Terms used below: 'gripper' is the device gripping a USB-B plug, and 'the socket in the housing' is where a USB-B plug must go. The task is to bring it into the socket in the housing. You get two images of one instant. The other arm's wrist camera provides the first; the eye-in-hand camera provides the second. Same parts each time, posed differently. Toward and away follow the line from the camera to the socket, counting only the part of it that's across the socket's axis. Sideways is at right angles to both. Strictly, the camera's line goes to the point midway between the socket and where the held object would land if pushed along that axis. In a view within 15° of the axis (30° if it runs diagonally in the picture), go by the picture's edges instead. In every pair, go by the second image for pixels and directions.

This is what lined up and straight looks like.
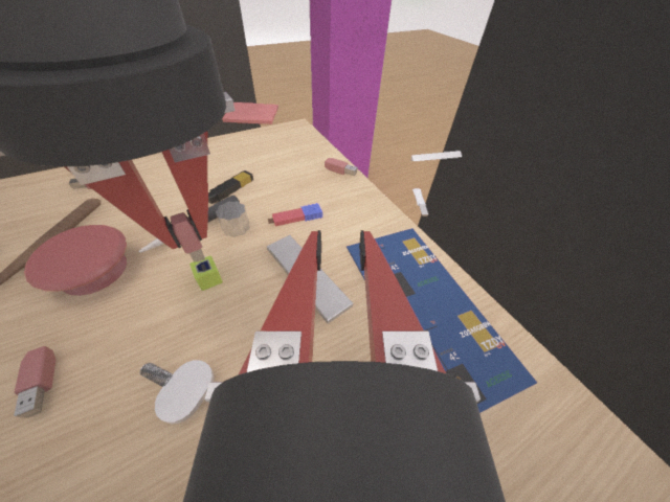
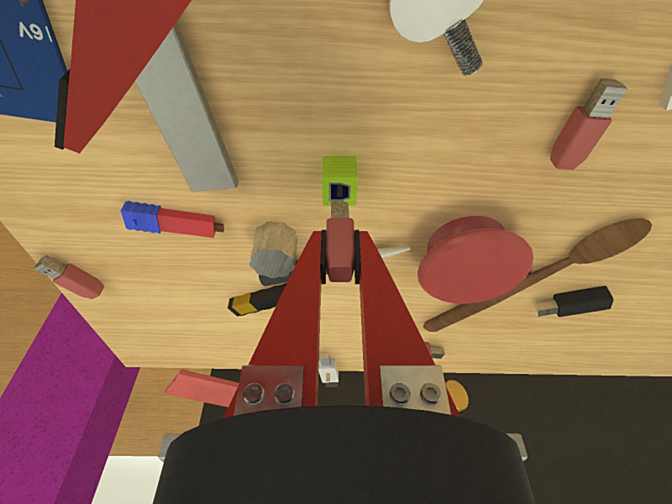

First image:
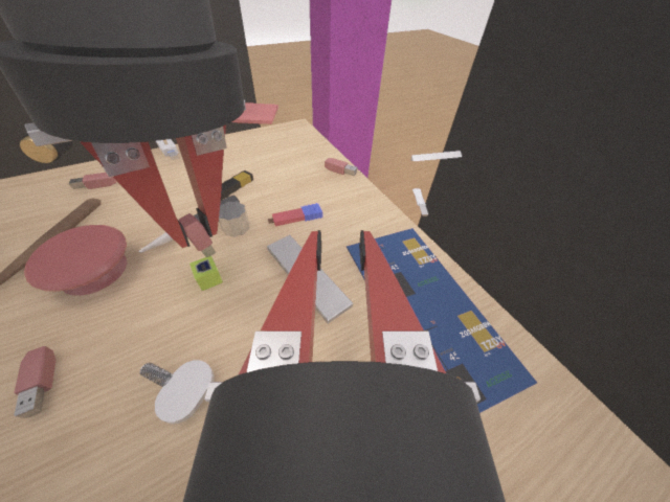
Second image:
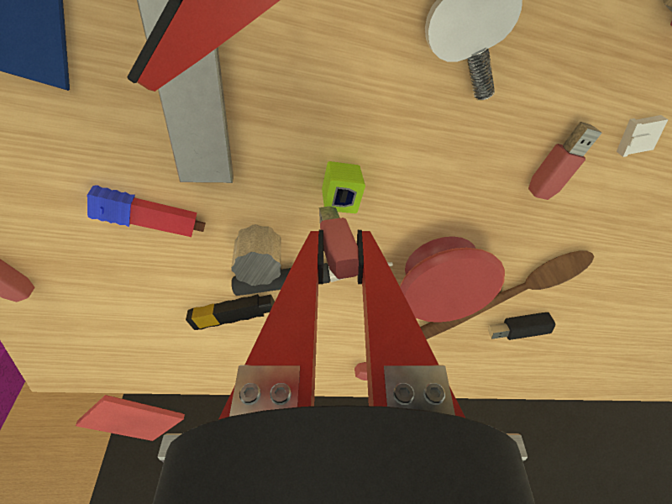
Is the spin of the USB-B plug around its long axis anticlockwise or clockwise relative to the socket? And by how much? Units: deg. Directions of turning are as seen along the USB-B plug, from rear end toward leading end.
anticlockwise, 11.8°

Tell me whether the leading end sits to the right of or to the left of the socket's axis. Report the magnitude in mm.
left, 8.3 mm

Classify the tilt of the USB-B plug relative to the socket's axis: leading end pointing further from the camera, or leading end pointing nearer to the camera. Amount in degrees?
further, 4.0°

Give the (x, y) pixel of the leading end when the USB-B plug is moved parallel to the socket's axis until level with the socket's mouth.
[326, 204]

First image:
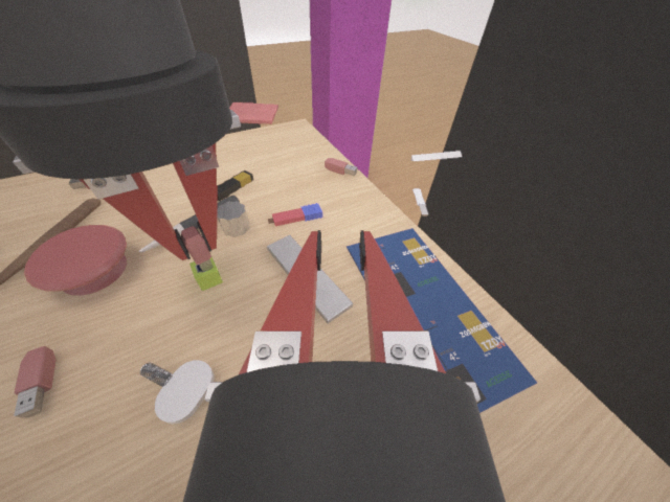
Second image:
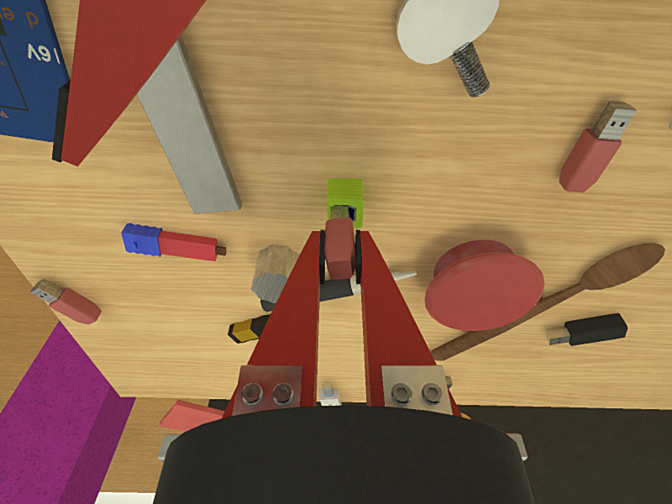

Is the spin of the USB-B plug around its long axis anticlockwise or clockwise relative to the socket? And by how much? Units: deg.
anticlockwise, 8.0°

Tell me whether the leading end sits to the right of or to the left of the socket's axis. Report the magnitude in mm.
left, 2.0 mm

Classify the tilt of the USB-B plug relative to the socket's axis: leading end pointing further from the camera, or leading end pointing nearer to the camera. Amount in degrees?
further, 4.3°

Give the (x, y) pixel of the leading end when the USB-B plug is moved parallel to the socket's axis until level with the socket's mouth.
[340, 212]

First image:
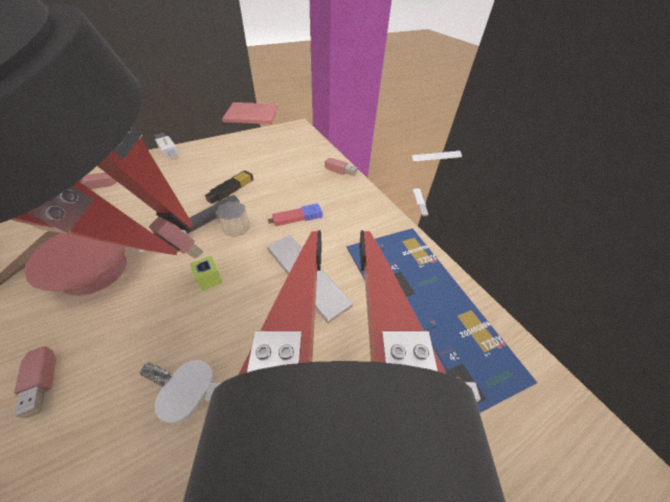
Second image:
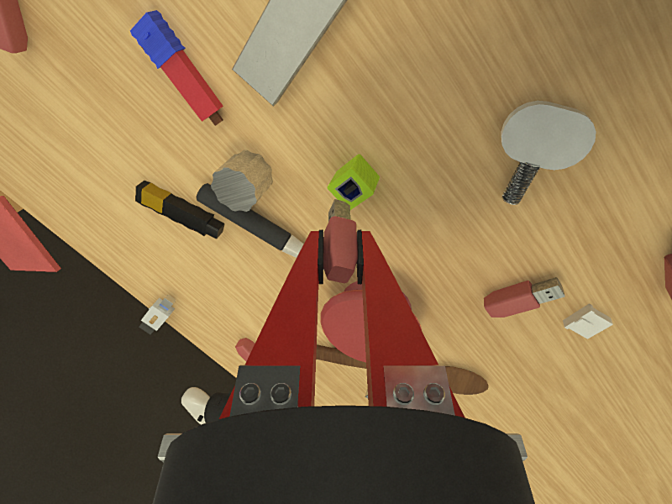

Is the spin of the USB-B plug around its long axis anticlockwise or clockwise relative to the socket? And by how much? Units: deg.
anticlockwise, 25.0°

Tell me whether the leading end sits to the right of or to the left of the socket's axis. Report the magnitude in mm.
left, 0.7 mm

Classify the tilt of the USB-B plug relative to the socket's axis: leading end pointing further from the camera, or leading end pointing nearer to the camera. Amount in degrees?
nearer, 3.4°

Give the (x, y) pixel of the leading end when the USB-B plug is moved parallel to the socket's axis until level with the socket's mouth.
[347, 192]
